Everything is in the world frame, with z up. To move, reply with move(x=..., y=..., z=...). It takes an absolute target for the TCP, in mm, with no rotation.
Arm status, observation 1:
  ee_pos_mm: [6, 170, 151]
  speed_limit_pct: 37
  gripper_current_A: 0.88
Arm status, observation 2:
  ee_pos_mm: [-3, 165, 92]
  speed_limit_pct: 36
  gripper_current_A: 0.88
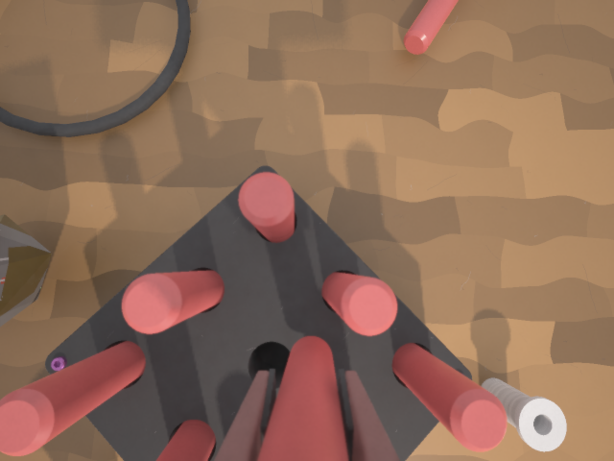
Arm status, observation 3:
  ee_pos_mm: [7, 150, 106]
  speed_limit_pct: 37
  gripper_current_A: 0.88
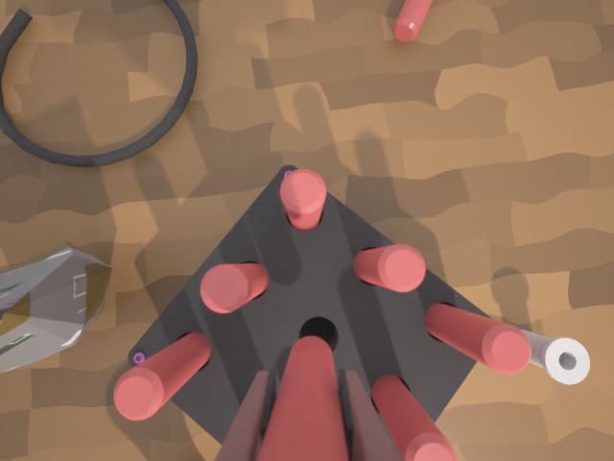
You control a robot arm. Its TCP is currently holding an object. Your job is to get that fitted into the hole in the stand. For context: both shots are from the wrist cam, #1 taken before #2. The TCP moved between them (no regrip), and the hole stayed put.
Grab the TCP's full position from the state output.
[7, 150, 106]

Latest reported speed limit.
37%

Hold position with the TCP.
move(x=7, y=150, z=106)
